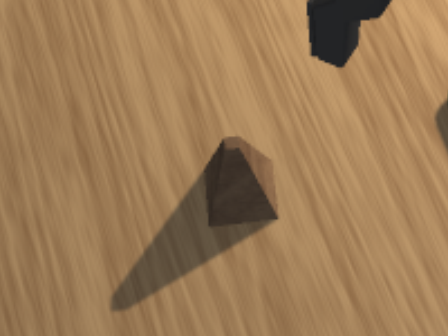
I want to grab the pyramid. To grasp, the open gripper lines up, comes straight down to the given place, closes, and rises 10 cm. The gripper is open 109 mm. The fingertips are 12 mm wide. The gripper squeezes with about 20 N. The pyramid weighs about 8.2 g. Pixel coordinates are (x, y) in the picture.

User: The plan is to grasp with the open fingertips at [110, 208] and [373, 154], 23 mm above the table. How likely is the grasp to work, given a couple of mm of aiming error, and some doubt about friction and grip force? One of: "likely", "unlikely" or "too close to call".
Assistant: likely
